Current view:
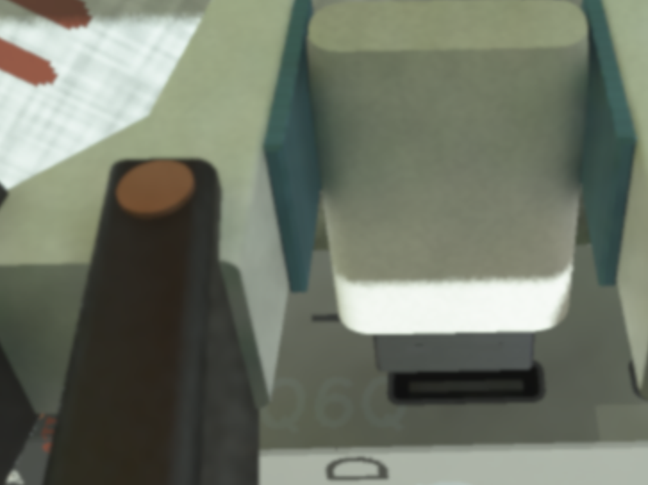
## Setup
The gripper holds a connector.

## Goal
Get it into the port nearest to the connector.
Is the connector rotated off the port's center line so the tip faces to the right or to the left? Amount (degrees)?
0°
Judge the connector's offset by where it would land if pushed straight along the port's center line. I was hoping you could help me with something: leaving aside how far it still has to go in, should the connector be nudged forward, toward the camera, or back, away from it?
back
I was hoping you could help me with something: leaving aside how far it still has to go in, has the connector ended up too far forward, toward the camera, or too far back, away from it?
forward
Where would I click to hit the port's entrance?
(466, 382)
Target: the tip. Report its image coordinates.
(454, 355)
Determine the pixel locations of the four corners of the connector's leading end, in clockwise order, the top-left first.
(377, 341), (530, 338), (533, 370), (376, 373)
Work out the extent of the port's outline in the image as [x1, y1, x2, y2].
[392, 363, 540, 400]
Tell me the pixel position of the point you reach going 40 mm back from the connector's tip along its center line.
(448, 60)
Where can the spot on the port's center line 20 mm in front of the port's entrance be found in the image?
(465, 269)
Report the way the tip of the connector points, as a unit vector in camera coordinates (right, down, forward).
[0.01, 0.79, 0.62]
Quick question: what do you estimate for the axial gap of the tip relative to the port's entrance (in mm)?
10.3 mm
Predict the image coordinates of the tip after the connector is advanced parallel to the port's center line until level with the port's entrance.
(455, 409)
